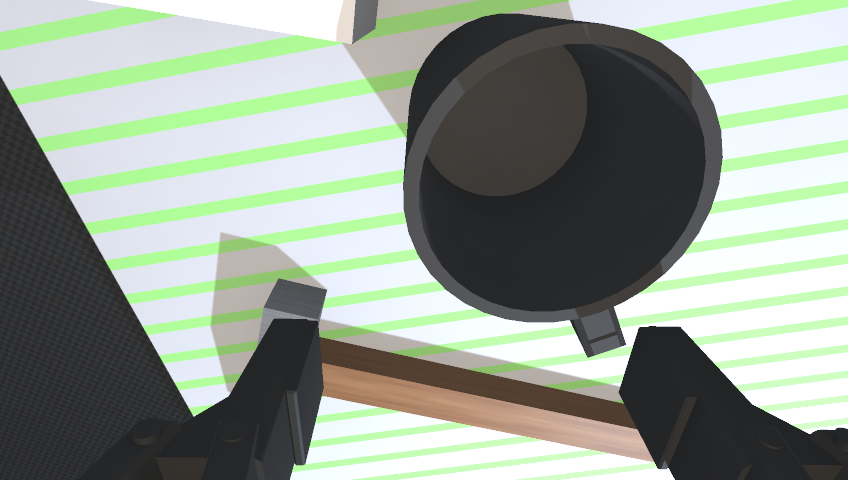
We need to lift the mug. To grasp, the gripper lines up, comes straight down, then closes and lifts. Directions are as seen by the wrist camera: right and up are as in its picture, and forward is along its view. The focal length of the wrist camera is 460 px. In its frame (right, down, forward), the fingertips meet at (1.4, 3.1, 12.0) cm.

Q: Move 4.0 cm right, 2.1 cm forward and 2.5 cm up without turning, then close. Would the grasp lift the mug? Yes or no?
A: No
